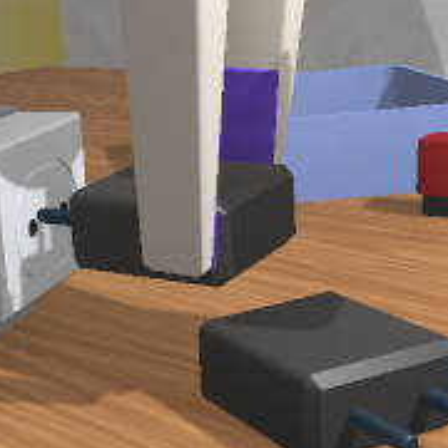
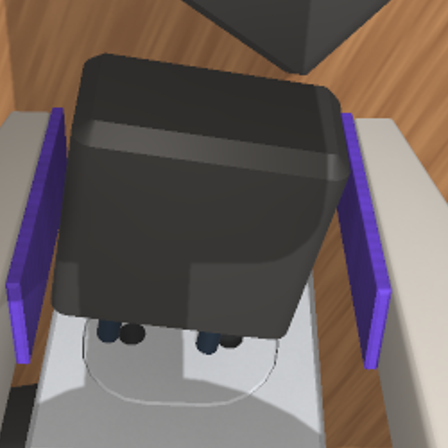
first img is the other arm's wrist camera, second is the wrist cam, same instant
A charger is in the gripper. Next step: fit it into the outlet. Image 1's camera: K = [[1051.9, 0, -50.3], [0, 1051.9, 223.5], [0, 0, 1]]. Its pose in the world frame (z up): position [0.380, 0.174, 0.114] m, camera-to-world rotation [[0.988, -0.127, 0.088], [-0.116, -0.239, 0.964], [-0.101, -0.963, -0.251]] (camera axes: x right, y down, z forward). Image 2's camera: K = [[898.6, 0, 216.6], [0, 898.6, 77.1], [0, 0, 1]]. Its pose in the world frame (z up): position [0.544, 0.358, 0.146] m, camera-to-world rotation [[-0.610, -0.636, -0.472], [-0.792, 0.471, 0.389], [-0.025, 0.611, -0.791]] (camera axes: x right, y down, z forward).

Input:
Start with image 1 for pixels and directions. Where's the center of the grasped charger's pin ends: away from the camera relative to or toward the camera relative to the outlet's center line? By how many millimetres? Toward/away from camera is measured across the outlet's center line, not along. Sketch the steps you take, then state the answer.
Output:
Image 1: tip at (61, 205), outlet at (48, 219)
Image 2: tip at (157, 340), outlet at (180, 335)
Let g be the gap along the axis, d the offset away from image 1's camera, and s the offset downward in image 1
s ≈ -3.9 mm
In image 1 it looks 3.3 mm out along the axis: 0.89 g + 0.46 d = 3.3
In image 2 it looks -4.5 mm across the axis (right is positive): -0.94 d + 0.34 s = -4.5
Solving: g = 2.0 mm, d = 3.4 mm
Final answer: away, 3.4 mm
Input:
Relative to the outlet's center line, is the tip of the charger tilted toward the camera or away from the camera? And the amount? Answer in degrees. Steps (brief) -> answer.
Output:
If it were straight, the charger would be seen about 63° from end-on
It's seen about 54° from end-on
Its rear end leans 63 - 54 = 9° toward the camera, so its tip points away from the camera
Final answer: away, 9°
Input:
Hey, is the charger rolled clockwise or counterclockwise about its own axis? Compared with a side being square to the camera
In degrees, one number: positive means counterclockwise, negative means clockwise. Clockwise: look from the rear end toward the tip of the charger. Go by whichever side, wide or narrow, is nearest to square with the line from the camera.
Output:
19
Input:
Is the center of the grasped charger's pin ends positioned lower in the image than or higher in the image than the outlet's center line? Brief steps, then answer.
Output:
Tip at (61, 205), outlet at (48, 219)
Gap along the axis ≈ 2.0 mm
Pushed straight in, it lands at (54, 205)
Its miss has a component of 14.0 px up in the image
Scale that way ≈ 3.56 px/mm
Offset = 14.0 / 3.56 = 3.9 mm
Final answer: higher
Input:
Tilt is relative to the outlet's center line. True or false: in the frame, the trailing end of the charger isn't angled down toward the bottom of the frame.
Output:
False
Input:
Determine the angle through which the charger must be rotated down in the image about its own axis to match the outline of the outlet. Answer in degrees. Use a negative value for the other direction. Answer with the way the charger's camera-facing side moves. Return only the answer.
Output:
-1
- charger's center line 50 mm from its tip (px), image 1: (223, 220)
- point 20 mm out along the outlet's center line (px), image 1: (114, 222)
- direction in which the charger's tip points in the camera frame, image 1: [-0.74, -0.09, 0.67]
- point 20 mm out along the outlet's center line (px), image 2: (180, 267)
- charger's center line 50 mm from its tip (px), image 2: (204, 152)
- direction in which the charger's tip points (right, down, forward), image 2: [-0.19, 0.77, 0.61]
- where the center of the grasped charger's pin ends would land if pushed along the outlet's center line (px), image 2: (157, 347)
